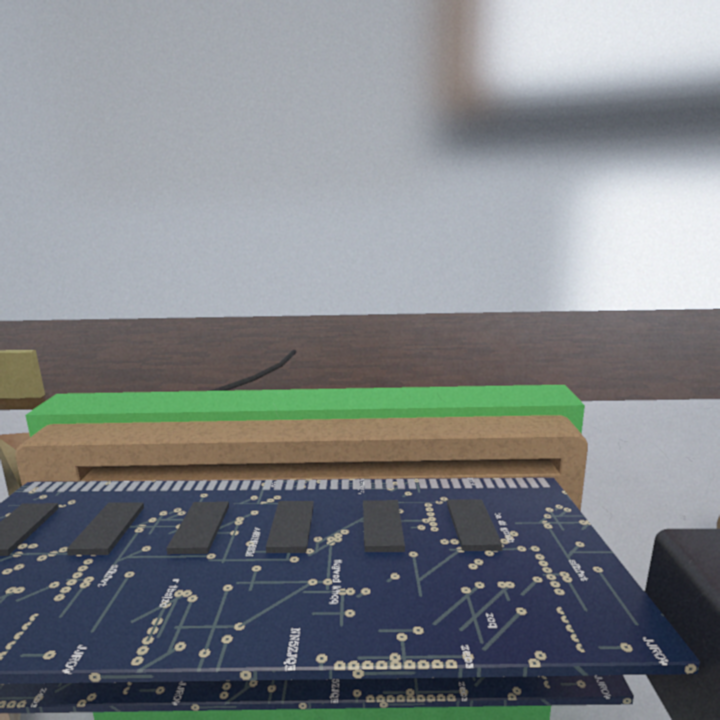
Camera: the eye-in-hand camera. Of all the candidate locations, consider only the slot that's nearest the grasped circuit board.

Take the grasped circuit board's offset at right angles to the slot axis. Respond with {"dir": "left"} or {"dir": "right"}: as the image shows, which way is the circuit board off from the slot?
{"dir": "left"}
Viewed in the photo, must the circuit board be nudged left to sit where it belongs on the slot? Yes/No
No
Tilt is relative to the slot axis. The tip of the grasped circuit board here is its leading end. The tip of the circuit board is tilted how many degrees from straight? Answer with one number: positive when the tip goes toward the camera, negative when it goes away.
-4°
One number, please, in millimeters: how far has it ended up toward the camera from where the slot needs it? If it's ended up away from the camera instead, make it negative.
+2.1 mm
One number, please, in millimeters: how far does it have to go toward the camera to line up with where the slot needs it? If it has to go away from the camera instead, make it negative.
-2.1 mm
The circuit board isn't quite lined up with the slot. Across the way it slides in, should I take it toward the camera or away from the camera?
away
